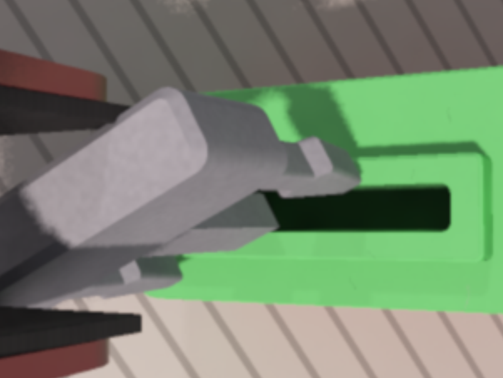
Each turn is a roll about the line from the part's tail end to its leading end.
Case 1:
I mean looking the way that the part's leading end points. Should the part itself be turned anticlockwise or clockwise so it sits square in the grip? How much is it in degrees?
clockwise, 27.1°
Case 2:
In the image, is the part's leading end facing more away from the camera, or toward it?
away
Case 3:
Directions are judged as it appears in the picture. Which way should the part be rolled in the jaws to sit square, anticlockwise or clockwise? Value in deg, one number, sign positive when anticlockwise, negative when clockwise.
-27.1
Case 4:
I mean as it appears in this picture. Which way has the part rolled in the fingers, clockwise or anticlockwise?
anticlockwise
